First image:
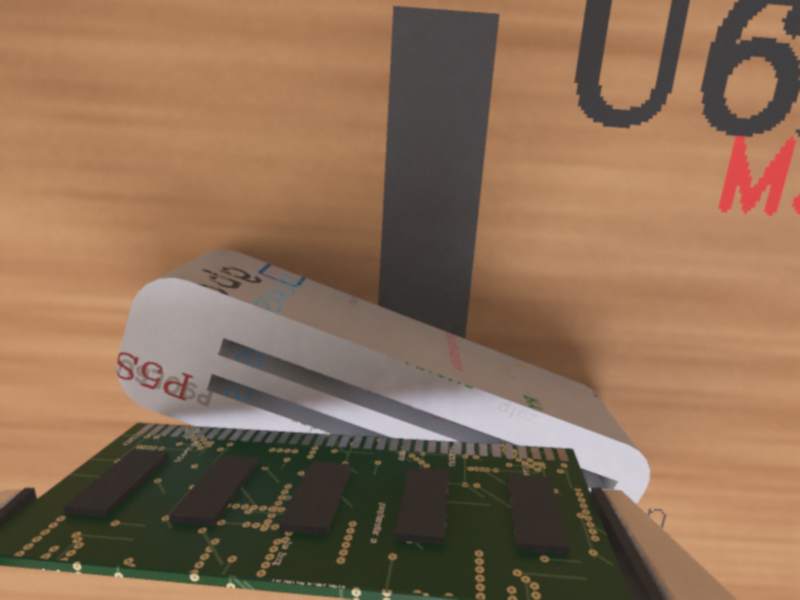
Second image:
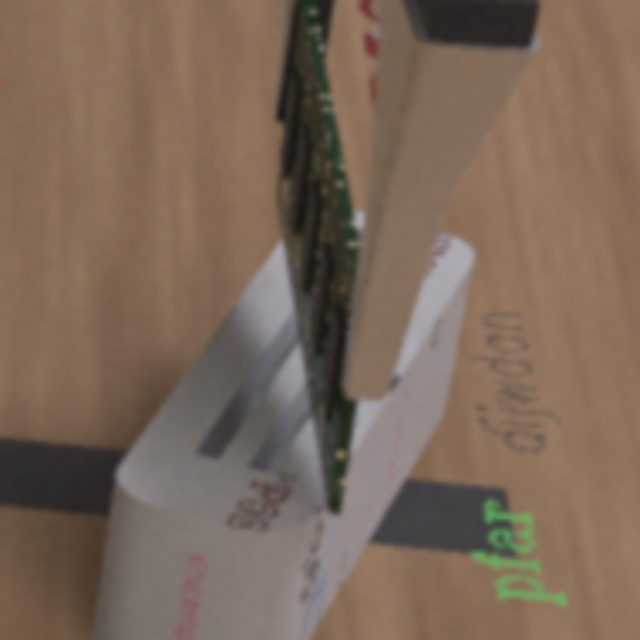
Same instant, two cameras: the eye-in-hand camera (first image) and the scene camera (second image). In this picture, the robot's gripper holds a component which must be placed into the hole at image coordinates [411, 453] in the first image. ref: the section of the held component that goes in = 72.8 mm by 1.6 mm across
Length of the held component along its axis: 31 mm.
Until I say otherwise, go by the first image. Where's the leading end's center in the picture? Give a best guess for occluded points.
(345, 438)
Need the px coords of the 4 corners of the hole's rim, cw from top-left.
(211, 373), (600, 511), (591, 524), (206, 390)
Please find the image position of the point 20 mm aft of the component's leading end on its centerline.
(309, 518)
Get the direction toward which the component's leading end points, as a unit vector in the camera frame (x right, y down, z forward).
[0.11, -0.24, 0.96]
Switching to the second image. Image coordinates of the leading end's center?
(306, 349)
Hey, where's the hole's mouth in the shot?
(339, 350)
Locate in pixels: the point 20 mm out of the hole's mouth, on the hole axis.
(363, 214)
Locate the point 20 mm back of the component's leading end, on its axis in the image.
(325, 219)
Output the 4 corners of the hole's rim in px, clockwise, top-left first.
(399, 238), (423, 244), (272, 474), (247, 467)
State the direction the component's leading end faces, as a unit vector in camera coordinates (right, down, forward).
[0.01, 0.79, 0.62]
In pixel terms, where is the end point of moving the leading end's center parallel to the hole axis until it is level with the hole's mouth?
(300, 386)
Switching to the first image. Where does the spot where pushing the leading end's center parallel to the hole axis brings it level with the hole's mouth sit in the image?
(349, 421)
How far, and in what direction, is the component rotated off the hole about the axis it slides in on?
22 degrees counterclockwise
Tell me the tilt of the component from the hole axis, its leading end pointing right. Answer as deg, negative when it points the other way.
7
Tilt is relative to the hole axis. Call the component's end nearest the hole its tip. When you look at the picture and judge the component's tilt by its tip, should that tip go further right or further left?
The tip should go further left.
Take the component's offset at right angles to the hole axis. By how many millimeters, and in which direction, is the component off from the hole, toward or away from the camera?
5.3 mm toward the camera
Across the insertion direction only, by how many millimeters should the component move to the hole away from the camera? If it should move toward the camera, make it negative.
+5.3 mm
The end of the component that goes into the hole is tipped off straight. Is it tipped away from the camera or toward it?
away
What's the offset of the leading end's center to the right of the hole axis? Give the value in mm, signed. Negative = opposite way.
-11.4
